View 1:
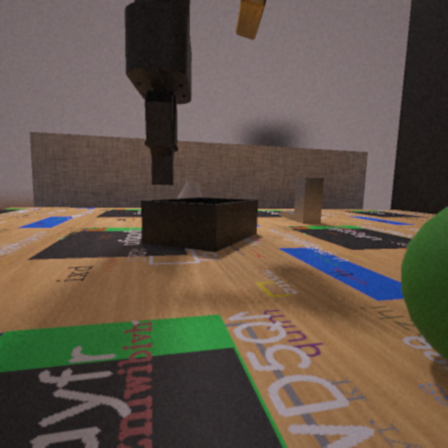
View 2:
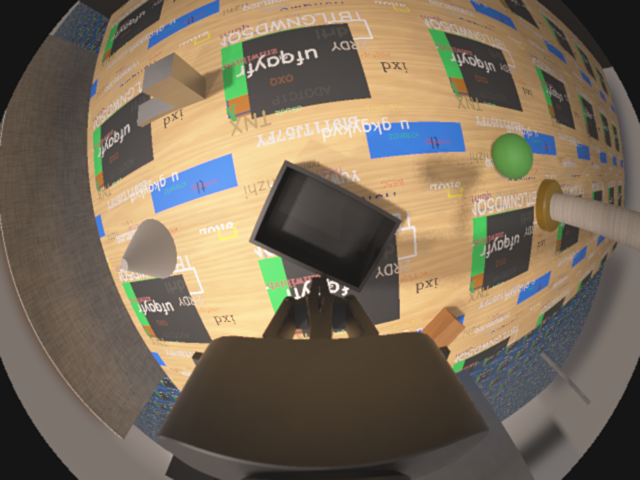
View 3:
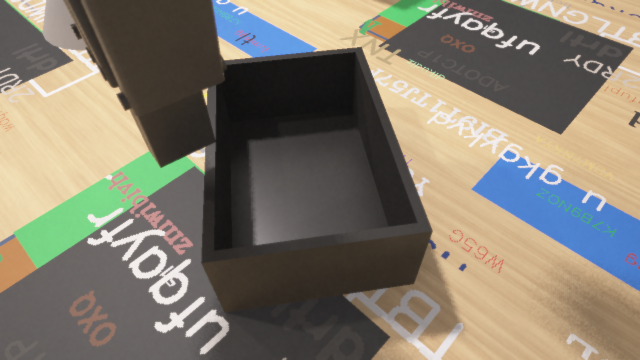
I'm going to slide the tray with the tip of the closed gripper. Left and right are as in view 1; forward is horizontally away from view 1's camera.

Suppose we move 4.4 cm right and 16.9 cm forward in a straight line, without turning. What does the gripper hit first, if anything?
Nothing
